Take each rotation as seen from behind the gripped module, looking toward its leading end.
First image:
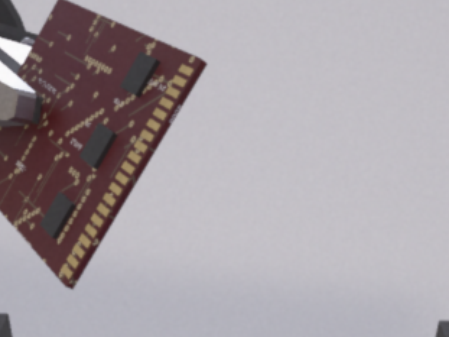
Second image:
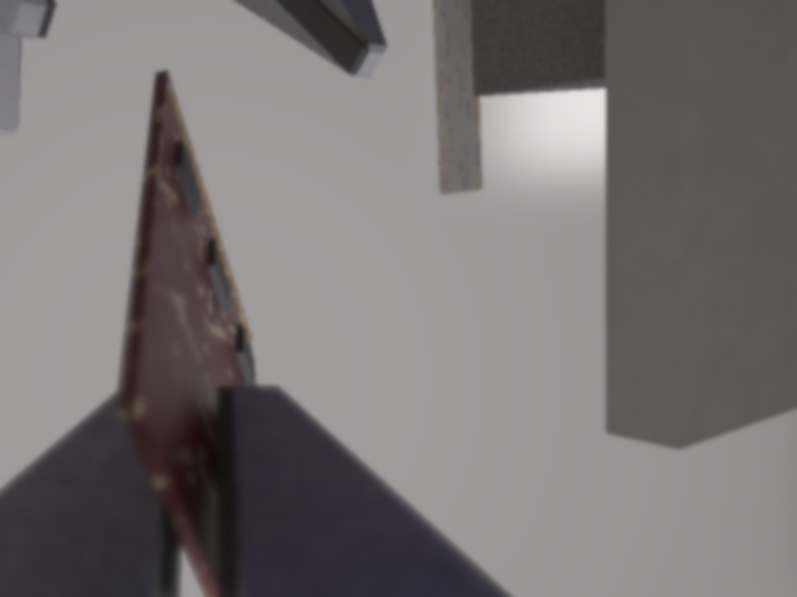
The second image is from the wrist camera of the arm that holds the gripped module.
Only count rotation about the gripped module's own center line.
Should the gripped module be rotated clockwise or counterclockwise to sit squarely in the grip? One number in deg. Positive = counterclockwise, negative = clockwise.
-16.3
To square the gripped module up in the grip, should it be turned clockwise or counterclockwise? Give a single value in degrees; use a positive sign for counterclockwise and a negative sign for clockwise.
-16.3
